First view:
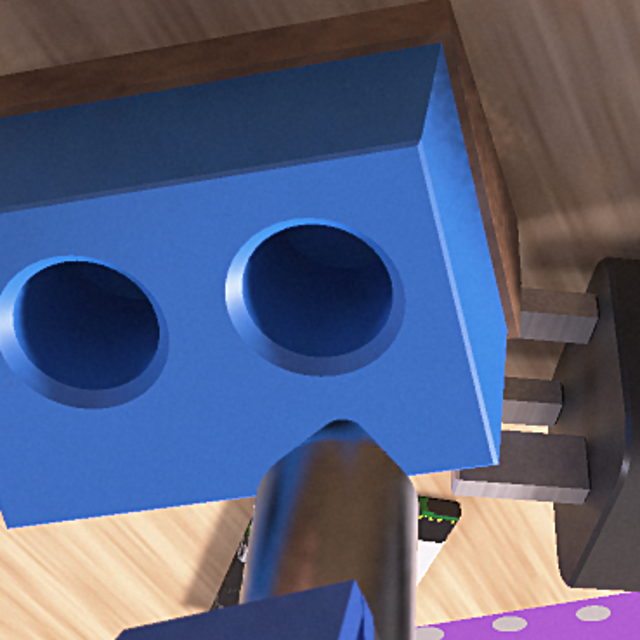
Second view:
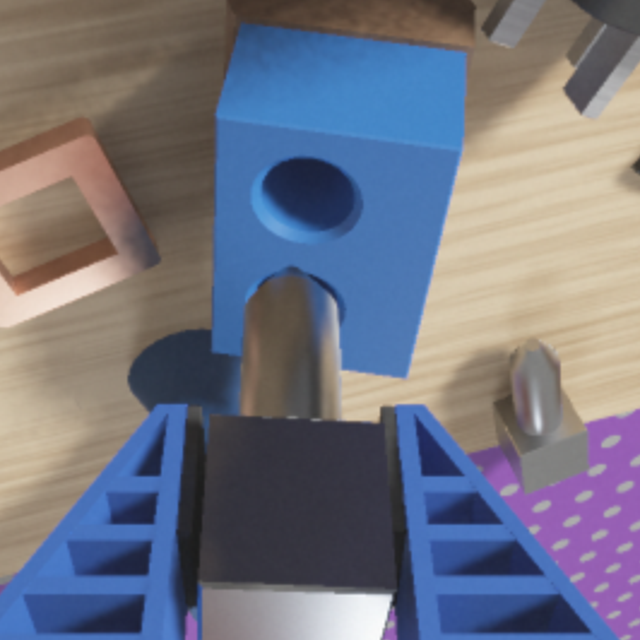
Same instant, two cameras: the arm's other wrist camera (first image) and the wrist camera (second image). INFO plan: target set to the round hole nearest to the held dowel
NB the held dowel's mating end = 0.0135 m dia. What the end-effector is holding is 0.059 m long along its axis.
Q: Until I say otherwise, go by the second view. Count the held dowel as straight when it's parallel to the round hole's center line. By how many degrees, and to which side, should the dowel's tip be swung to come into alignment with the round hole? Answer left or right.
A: 7 degrees, right
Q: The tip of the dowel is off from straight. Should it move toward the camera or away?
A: toward
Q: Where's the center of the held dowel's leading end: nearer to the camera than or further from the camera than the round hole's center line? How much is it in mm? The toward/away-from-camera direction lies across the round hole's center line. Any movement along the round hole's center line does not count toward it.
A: 6.6 mm nearer
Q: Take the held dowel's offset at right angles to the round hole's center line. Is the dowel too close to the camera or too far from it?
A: Too close
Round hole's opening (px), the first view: (315, 298)
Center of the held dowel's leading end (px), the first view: (343, 437)
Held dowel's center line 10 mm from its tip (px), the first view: (335, 523)
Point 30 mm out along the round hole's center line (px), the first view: (259, 485)
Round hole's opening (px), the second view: (306, 201)
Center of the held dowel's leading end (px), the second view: (290, 276)
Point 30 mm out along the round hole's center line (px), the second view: (284, 332)
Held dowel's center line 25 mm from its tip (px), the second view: (290, 404)
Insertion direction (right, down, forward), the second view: [0.12, -0.76, 0.64]
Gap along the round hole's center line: 25.0 mm
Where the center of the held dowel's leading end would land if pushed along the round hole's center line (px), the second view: (309, 170)
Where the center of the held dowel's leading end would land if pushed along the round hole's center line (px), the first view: (376, 289)
